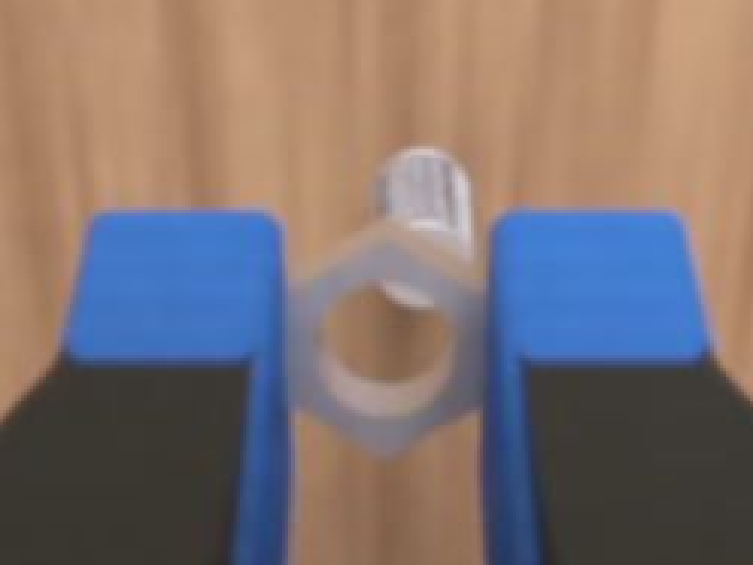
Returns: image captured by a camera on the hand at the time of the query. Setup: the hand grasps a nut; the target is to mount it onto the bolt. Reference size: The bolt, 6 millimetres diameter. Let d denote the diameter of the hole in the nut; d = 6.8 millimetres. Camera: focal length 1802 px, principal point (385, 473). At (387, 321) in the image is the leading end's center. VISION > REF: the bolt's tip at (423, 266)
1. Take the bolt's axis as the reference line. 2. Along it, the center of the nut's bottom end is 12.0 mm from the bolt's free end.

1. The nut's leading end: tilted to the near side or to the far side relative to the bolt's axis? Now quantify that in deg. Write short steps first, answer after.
If it were straight, the nut would be seen about 32° from end-on
It's seen about 16° from end-on
Its back end leans 32 - 16 = 16° to the near side, so its leading end points to the far side
=> 16 degrees to the far side
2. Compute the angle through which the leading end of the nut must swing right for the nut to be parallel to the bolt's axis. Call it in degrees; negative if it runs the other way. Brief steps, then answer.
Leading end at (387, 321)
10 mm back along its center line: (382, 382)
If it were straight, that would be at (387, 436)
The difference has a component of 3.6 px left
At about 21.69 px/mm, that's 3.6 / 21.69 = 0.2 mm
Its back end leans asin(0.2 / 10) = 1° that way, so its leading end points right
=> -1
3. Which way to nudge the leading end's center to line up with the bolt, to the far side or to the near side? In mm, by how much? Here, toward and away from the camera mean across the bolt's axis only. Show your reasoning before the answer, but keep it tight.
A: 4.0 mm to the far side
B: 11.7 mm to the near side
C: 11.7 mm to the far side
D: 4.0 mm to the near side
Leading end at (387, 321), bolt at (423, 266)
Gap along the axis ≈ 12.0 mm
Pushed straight on, it lands at (387, 206)
Its miss has a component of 61.0 px to the near side
Scale that way ≈ 15.42 px/mm
Offset = 61.0 / 15.42 = 4.0 mm
=> A
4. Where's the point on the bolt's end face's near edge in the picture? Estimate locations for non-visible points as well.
(423, 222)
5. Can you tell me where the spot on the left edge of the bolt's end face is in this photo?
(373, 267)
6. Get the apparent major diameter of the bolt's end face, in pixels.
101
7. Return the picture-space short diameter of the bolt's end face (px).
86
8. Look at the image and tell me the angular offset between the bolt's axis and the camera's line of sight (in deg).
31
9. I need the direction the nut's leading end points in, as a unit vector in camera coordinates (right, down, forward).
[0.02, -0.36, 0.93]
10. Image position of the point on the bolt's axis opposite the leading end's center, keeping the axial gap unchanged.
(427, 384)
